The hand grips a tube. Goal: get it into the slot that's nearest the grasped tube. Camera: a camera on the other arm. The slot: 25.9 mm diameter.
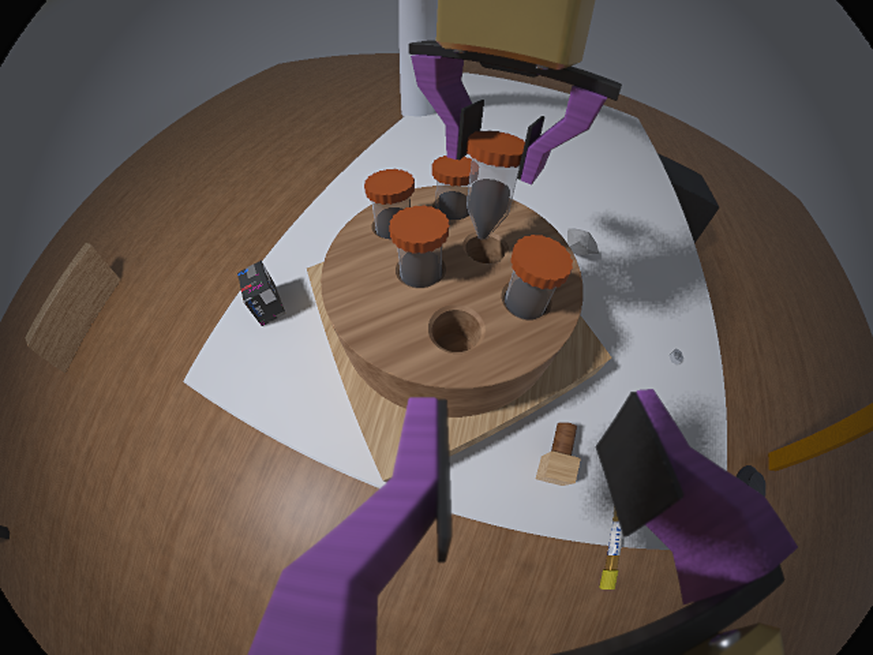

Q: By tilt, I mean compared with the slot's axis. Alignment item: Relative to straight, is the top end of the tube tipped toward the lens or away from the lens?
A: The top end is tipped 2.2° away from the lens.
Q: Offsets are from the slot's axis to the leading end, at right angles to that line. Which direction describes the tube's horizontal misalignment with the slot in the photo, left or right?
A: Left
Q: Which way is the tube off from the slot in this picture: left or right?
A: left
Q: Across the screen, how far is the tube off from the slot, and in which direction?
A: 3.1 mm to the left
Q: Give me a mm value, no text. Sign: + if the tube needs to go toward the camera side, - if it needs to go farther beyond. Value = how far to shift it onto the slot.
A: -2.8
